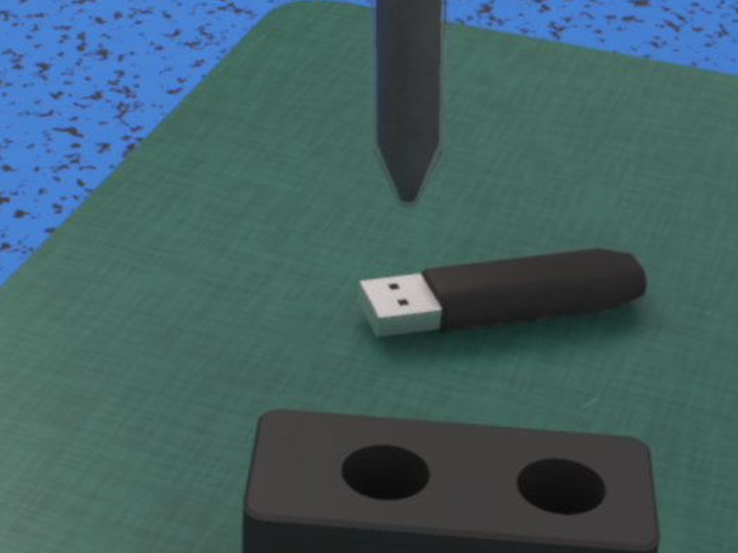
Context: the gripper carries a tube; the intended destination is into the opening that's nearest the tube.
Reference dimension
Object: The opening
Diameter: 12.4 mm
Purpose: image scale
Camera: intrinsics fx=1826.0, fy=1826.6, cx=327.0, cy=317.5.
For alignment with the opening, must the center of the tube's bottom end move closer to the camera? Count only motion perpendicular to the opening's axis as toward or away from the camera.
No
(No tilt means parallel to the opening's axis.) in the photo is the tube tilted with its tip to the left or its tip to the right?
right
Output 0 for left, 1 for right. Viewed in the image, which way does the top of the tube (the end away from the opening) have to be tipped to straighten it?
1
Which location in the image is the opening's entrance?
[385, 472]
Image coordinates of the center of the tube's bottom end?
[407, 204]
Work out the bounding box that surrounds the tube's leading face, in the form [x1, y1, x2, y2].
[398, 199, 416, 208]
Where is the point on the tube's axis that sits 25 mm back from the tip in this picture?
[408, 18]
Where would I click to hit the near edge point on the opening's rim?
[383, 500]
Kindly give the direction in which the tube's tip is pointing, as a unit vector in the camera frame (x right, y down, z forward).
[0.02, 0.83, 0.55]
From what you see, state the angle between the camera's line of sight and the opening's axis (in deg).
51.7 degrees
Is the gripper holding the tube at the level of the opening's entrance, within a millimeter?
No
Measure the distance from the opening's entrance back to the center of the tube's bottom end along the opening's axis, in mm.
44.8 mm
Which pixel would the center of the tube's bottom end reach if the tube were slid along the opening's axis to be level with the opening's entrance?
[386, 485]
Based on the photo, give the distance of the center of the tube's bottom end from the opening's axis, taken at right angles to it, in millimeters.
3.1 mm
